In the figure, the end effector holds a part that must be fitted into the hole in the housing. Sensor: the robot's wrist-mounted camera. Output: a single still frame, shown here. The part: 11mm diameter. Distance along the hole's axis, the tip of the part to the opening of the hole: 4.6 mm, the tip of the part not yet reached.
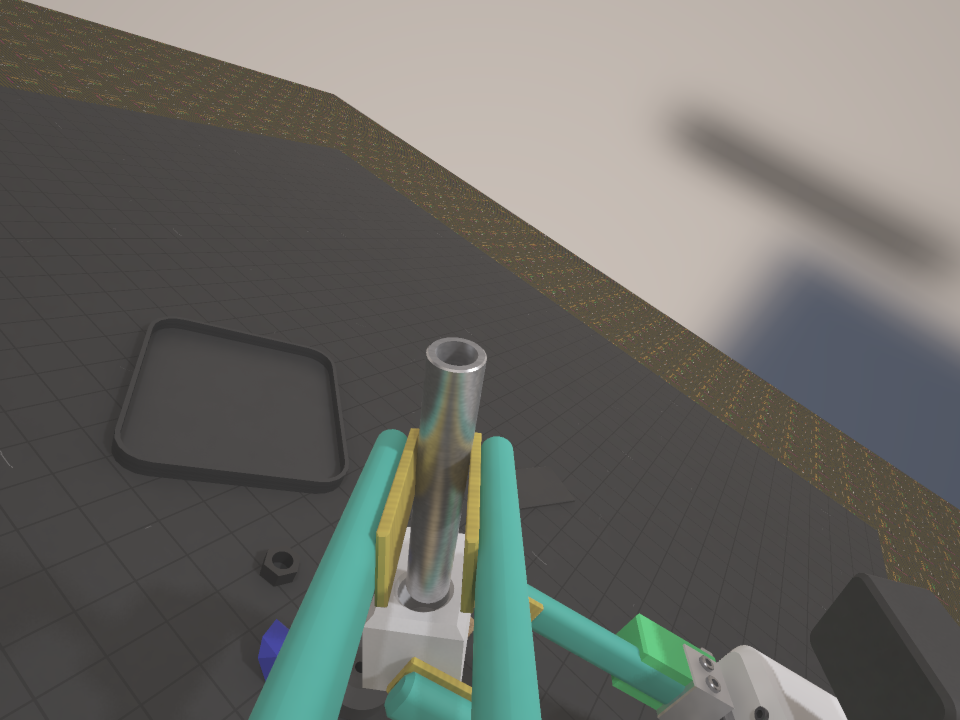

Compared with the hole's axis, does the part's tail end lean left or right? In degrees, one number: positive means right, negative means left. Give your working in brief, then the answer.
Tip at (427, 583)
50 mm back along its center line: (446, 436)
If it were straight, that would be at (437, 405)
The difference has a component of 10.2 px right
At about 4.79 px/mm, that's 10.2 / 4.79 = 2.1 mm
Its tail end leans asin(2.1 / 50) = 2° that way, so its tip points left
Final answer: 2

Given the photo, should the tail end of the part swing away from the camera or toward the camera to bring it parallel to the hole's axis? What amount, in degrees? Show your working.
Tip at (427, 583)
50 mm back along its center line: (446, 436)
If it were straight, that would be at (437, 405)
The difference has a component of 25.2 px toward the camera
At about 2.3 px/mm, that's 25.2 / 2.3 = 11.0 mm
Its tail end leans asin(11.0 / 50) = 13° that way, so its tip points away from the camera
Final answer: away, 13°

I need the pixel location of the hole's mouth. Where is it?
(424, 588)

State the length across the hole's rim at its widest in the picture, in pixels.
52 px

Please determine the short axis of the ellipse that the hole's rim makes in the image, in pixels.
39 px

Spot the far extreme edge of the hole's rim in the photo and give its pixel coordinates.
(425, 569)

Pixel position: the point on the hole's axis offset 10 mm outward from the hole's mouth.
(425, 557)

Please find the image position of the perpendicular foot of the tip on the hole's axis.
(424, 574)

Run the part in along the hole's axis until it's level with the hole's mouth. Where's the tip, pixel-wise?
(427, 597)
